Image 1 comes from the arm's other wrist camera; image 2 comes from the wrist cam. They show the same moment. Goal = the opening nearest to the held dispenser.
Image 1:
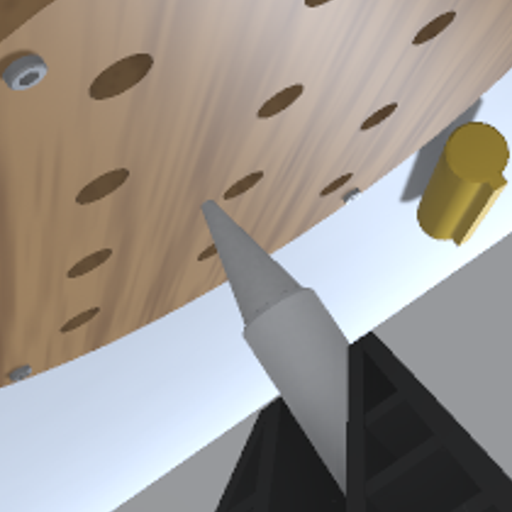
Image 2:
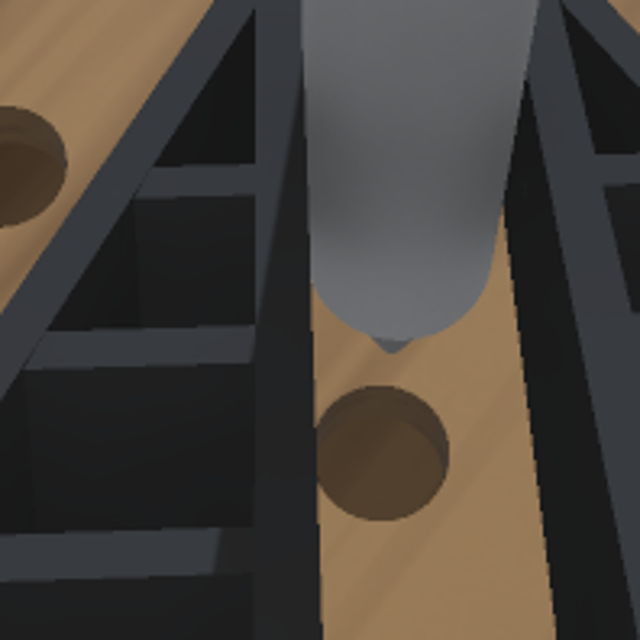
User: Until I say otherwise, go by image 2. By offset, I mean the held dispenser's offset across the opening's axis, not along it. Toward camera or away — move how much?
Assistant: 1 mm toward the camera.
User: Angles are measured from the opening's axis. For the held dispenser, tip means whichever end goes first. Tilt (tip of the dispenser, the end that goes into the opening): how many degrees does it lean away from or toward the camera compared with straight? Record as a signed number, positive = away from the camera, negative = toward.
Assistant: 3°
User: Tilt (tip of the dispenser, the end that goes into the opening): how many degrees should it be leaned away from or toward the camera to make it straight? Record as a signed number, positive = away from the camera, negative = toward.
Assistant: -3°
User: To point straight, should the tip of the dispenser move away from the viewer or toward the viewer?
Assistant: toward
